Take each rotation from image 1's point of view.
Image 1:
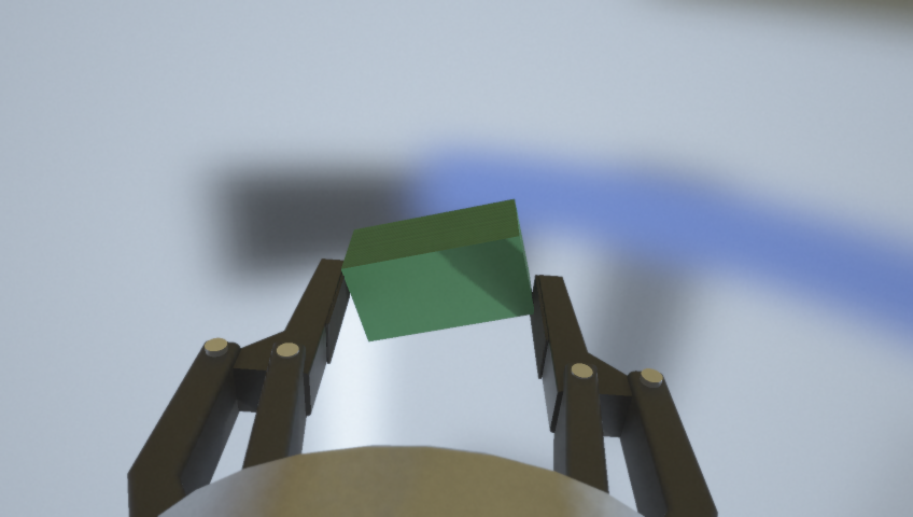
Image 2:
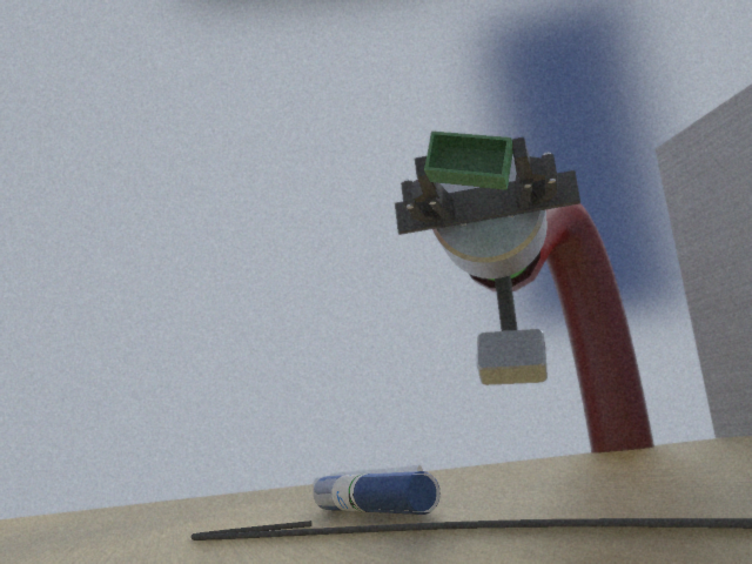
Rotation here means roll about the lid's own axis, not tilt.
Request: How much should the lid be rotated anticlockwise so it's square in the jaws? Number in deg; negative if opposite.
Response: -17

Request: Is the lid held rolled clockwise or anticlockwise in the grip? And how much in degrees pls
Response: anticlockwise, 17 deg
